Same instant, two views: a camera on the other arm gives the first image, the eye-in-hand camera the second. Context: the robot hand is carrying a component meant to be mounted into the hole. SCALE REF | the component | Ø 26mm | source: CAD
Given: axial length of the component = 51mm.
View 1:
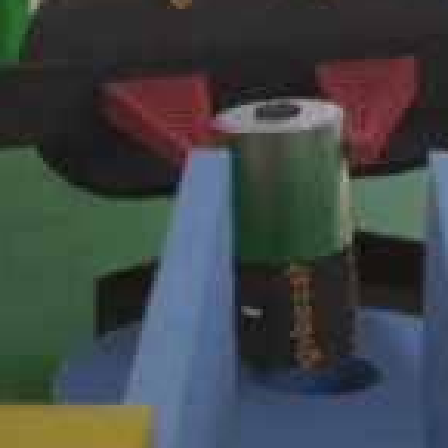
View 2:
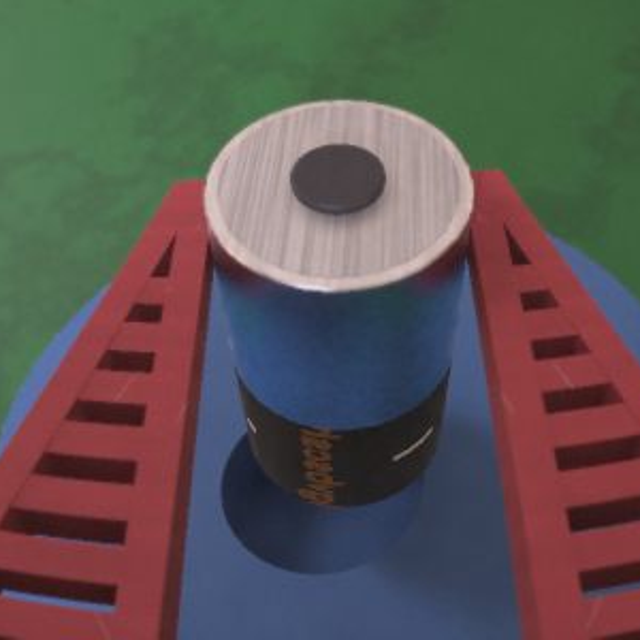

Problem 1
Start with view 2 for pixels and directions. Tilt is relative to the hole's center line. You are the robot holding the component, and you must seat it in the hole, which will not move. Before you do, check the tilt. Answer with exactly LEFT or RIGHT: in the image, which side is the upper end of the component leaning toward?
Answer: RIGHT

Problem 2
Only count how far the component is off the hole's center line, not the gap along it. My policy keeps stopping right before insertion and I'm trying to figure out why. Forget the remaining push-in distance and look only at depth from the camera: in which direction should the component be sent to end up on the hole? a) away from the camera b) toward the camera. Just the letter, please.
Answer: b

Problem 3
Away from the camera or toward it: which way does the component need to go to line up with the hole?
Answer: toward

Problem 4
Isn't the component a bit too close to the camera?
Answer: No

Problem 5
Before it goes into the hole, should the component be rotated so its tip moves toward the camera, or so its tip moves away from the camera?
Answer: It should be rotated so its tip moves away from the camera.

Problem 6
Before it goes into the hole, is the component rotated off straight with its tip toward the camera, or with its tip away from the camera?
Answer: It's rotated with its tip toward the camera.

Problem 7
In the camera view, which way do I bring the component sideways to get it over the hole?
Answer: To the left

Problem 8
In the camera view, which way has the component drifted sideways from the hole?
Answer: To the right

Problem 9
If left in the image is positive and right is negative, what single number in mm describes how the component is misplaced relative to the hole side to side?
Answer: -5.9 mm
